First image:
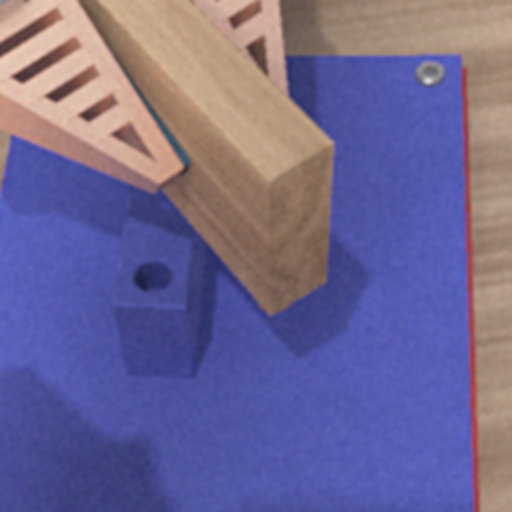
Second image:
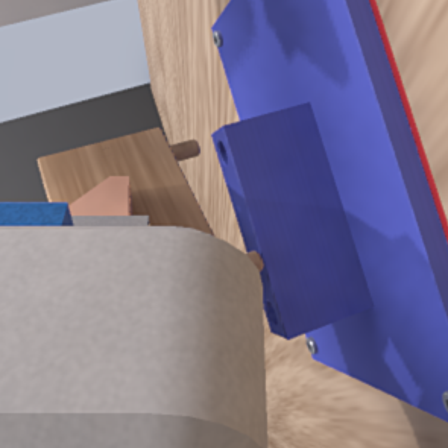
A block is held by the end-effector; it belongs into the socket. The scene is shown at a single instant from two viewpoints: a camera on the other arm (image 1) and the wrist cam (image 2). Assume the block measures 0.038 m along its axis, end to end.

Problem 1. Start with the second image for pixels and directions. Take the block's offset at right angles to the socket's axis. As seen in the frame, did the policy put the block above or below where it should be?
Above
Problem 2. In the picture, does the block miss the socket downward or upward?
It misses upward in the picture.
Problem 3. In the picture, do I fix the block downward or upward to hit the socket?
Fix it downward in the picture.
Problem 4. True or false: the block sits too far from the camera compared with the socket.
True
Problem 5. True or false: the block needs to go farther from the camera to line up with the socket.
False
